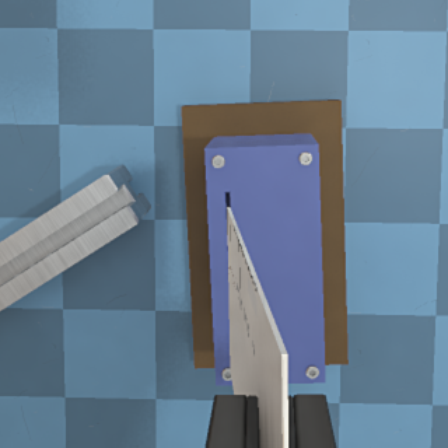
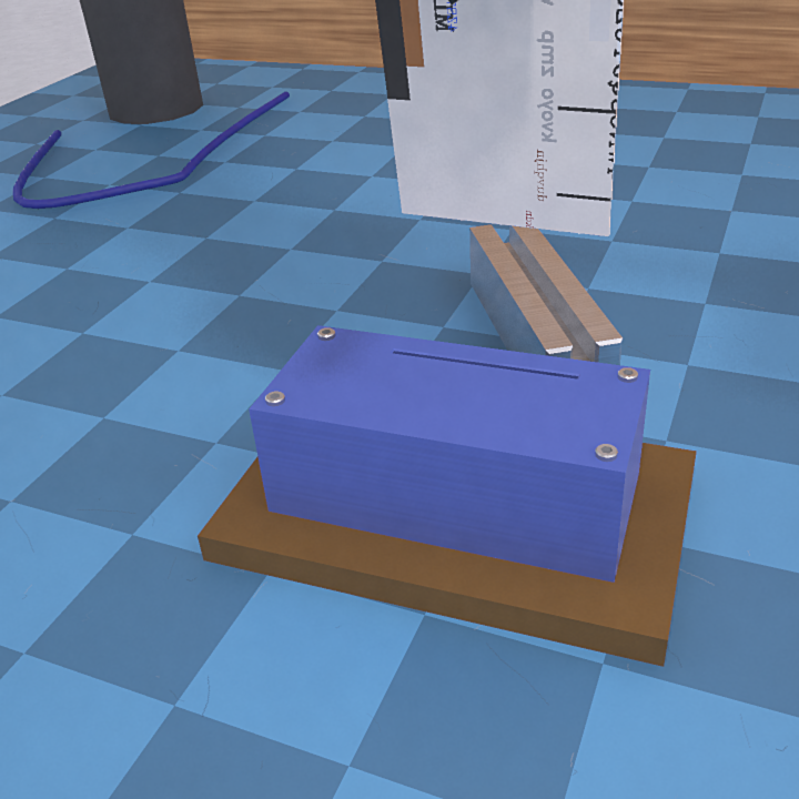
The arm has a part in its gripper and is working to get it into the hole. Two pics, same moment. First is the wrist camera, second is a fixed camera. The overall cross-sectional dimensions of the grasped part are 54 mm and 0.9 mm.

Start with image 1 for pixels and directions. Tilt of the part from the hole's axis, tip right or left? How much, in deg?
left, 10°
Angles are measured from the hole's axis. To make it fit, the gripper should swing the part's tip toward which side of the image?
Right
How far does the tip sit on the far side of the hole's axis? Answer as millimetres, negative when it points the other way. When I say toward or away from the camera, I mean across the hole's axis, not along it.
-7.3
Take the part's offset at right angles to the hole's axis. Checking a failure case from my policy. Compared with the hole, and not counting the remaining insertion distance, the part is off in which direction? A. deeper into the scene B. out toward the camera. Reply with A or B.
B
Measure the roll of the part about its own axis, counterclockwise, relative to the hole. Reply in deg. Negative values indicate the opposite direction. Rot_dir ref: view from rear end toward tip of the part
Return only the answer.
-1
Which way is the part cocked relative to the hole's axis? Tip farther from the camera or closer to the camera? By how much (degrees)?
farther, 3°
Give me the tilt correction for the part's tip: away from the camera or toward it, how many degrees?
Toward the camera, 3°
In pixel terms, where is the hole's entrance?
(230, 257)
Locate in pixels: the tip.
(230, 289)
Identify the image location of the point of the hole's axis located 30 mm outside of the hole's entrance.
(223, 289)
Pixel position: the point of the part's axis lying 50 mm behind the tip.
(252, 383)
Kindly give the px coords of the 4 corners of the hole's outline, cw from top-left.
(225, 194), (229, 194), (234, 319), (230, 319)
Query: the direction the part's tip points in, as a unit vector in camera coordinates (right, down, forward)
[-0.15, -0.06, 0.99]
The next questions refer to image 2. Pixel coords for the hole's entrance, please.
(482, 363)
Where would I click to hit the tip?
(502, 224)
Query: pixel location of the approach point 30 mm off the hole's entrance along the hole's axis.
(481, 269)
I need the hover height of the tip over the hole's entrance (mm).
45.3 mm
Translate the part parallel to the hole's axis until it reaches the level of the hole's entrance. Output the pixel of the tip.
(501, 373)
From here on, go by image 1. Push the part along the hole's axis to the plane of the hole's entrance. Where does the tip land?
(238, 241)
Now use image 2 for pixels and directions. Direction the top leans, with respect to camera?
Toward the camera.
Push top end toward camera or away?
away
